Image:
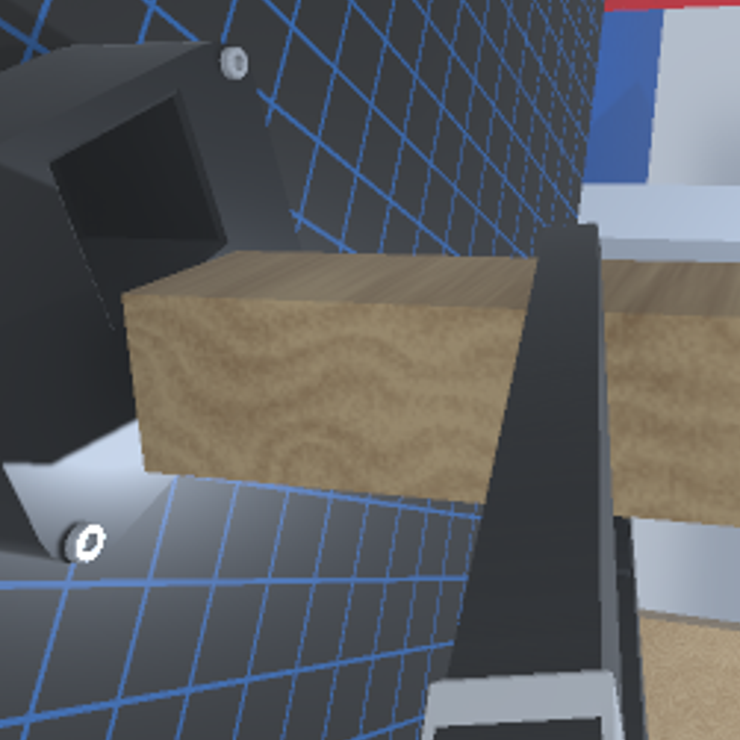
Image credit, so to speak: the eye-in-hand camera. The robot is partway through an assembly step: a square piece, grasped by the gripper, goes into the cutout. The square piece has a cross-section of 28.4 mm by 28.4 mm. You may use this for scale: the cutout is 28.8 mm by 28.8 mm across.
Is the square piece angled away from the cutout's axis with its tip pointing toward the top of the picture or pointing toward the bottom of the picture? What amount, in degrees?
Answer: 1° down
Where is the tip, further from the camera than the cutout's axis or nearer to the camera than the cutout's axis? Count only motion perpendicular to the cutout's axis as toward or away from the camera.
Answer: further
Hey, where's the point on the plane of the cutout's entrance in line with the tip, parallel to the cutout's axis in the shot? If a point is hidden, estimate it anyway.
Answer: (153, 350)
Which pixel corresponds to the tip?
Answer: (194, 353)
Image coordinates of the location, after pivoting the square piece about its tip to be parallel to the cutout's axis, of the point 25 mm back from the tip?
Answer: (327, 363)
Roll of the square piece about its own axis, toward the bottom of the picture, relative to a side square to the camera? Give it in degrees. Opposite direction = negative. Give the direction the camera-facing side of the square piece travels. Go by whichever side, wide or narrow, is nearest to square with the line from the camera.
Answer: 21
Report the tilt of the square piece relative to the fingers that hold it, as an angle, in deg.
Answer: 78
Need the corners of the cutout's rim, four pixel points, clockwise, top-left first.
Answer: (53, 163), (177, 95), (223, 241), (117, 327)
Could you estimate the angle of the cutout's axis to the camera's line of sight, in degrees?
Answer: 49
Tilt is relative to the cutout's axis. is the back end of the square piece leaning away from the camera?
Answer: yes
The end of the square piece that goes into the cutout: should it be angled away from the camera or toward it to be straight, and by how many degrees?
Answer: Away from the camera, 2°
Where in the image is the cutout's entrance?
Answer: (148, 207)
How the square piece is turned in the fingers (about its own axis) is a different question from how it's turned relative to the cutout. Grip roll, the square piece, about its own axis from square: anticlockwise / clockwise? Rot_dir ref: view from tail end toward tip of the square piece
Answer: clockwise
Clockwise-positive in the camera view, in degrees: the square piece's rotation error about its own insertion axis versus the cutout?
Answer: 16°
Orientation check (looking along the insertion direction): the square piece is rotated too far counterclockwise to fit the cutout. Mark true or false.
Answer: False
